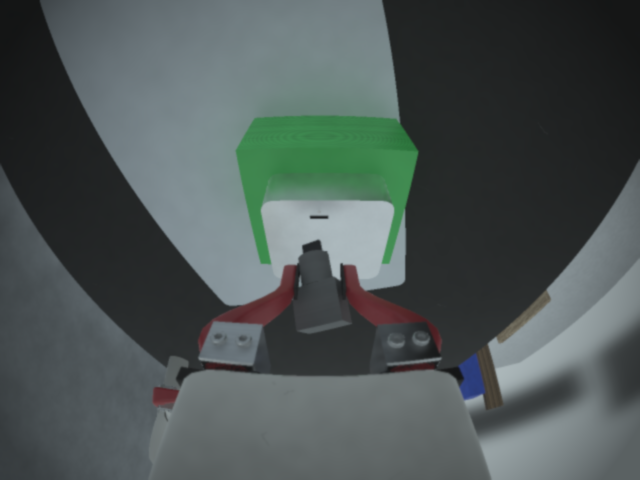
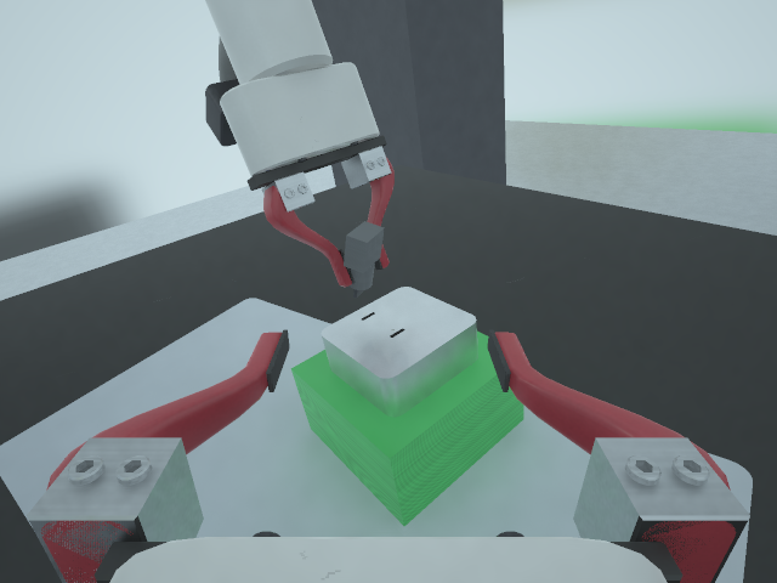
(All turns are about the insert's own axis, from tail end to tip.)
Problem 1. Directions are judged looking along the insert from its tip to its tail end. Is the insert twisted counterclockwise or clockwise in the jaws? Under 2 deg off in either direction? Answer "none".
Clockwise

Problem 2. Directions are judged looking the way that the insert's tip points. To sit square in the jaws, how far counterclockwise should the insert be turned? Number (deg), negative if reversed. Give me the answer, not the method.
-24

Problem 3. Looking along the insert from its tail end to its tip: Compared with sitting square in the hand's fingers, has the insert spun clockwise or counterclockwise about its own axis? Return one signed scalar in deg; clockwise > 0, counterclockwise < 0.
-24

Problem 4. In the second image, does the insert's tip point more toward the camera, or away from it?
Away

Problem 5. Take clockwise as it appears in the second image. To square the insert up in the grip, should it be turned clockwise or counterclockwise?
Clockwise
